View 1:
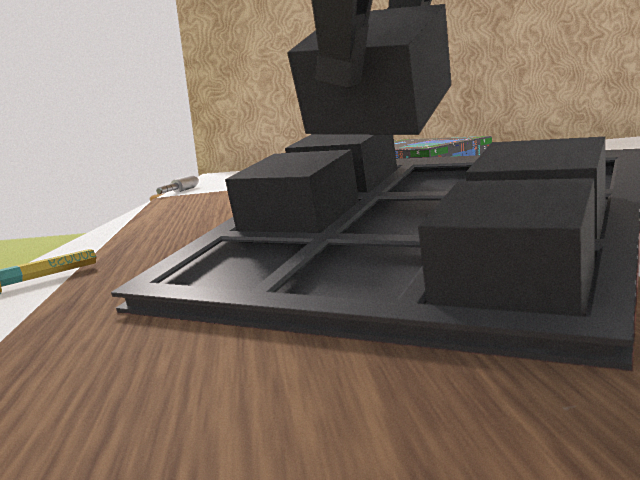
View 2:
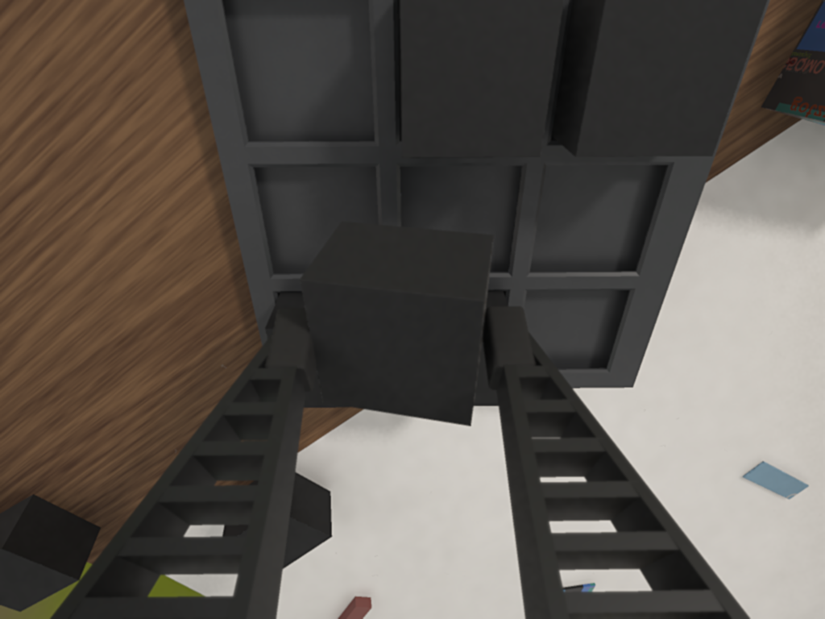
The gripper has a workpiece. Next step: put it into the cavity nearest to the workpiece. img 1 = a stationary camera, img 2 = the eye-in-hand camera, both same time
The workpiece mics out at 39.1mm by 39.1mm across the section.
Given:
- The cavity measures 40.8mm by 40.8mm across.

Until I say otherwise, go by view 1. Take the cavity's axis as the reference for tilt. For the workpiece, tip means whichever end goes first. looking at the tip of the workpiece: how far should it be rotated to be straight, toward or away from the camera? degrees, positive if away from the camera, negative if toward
-13.1°

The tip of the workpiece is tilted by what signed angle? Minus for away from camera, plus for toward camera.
-13.1°

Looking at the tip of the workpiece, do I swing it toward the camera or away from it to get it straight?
Toward

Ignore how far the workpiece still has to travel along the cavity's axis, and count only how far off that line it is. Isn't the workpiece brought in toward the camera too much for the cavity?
Yes

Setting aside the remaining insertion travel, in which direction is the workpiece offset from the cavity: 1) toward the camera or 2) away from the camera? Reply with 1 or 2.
1

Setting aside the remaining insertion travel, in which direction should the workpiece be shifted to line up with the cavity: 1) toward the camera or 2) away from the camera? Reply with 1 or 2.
2

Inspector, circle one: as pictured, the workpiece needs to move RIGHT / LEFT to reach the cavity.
Right

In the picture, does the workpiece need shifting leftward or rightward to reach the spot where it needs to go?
It needs shifting rightward.
